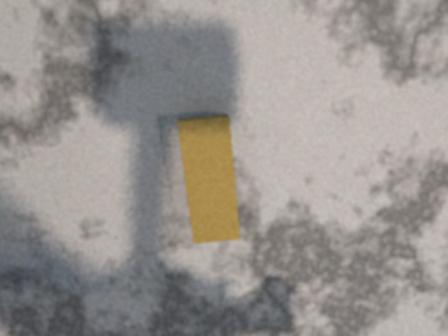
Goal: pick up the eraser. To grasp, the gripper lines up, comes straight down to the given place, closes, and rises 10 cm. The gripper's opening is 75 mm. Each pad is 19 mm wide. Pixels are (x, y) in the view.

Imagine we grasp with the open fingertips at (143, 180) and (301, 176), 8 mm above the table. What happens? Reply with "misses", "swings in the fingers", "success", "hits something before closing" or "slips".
success
